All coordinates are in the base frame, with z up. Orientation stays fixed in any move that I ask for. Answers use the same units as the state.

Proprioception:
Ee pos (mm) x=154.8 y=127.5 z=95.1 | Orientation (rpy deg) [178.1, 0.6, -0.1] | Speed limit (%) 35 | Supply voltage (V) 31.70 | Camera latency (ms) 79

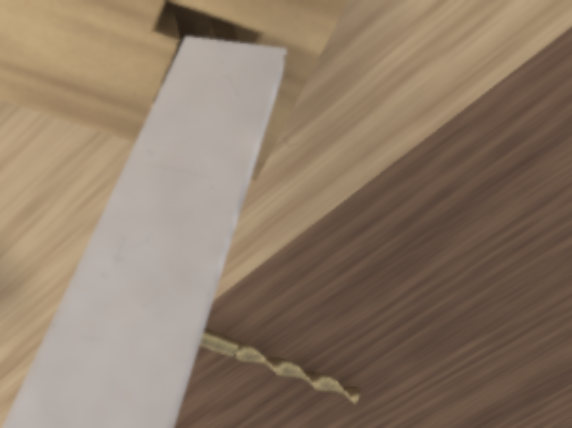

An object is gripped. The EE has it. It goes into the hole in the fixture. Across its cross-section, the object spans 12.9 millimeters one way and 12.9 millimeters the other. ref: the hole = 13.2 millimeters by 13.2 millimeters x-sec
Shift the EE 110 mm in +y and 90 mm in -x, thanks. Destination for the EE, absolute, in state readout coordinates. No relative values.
x=64.8 y=237.5 z=95.1
